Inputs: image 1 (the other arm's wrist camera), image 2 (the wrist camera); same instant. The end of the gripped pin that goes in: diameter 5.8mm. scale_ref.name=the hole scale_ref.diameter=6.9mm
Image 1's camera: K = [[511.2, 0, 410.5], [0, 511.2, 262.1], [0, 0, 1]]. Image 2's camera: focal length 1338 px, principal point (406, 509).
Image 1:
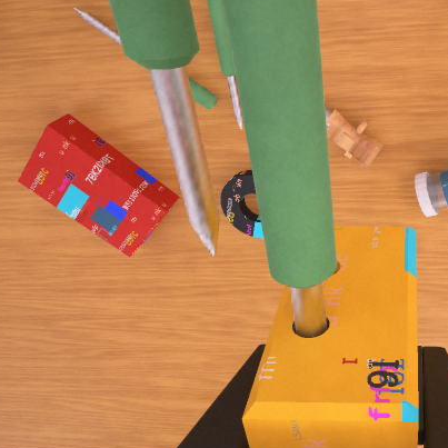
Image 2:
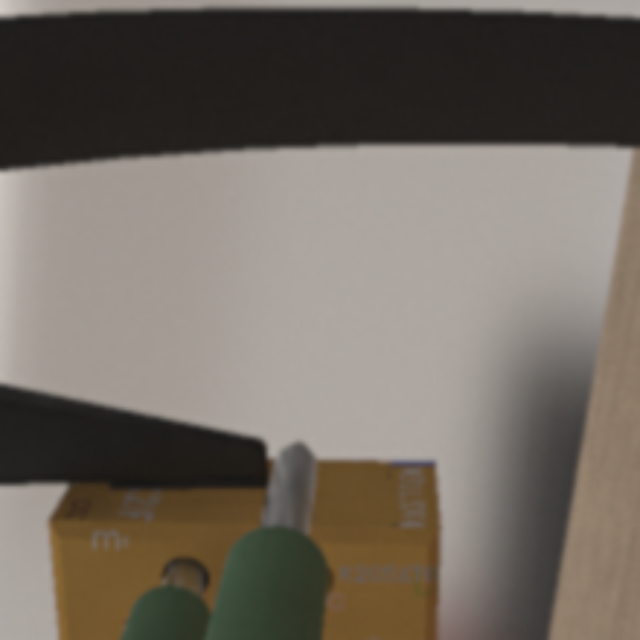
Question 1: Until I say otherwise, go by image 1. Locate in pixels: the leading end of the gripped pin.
(213, 255)
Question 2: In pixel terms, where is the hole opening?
(324, 267)
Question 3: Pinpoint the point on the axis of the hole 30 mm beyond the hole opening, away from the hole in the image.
(311, 134)
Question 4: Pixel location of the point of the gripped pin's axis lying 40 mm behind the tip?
(164, 55)
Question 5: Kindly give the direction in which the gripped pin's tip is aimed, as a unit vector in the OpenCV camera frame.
[-0.02, 0.81, 0.59]
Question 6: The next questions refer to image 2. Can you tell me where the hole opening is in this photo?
(311, 580)
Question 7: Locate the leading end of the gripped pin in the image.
(300, 442)
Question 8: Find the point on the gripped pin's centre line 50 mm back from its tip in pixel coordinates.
(269, 612)
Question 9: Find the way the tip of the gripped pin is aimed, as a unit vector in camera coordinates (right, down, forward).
[-0.01, -0.40, 0.92]
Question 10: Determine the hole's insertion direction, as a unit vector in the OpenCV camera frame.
[-0.01, -0.40, 0.92]
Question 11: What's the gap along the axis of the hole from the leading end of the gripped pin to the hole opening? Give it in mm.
3.5 mm
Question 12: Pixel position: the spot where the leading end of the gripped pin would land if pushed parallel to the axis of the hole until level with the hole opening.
(301, 434)
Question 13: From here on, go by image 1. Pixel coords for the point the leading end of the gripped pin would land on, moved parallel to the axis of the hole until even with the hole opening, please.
(217, 268)
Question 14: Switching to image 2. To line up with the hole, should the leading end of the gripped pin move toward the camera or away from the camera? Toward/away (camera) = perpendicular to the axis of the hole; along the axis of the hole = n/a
Away
